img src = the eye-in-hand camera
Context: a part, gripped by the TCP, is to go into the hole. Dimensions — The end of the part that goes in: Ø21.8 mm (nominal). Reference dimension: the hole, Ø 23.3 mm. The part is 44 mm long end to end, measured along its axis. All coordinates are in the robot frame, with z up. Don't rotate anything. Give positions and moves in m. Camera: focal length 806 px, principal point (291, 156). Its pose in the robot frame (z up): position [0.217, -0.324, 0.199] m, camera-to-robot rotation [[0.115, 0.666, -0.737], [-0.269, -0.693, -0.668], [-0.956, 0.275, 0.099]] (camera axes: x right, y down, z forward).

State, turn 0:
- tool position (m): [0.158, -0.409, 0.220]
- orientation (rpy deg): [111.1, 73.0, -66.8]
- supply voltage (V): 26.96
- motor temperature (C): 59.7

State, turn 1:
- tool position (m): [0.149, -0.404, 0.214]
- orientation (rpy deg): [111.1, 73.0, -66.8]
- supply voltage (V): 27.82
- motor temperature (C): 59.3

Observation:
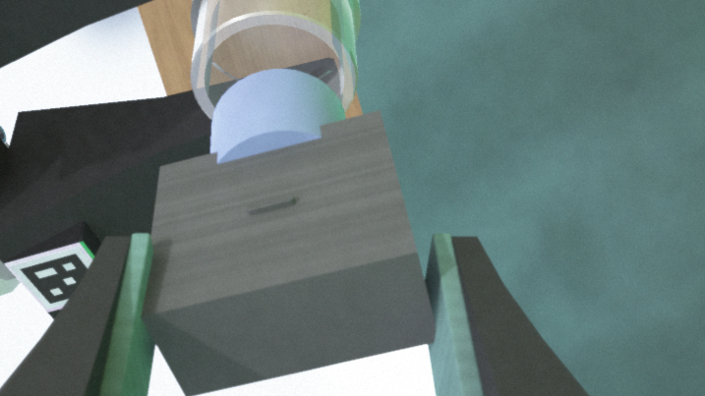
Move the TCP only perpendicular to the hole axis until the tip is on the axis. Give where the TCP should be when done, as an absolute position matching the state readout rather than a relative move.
[0.149, -0.401, 0.214]
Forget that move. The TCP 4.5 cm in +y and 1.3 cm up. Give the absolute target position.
[0.149, -0.359, 0.227]
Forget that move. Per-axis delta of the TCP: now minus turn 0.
[-0.009, 0.005, -0.006]
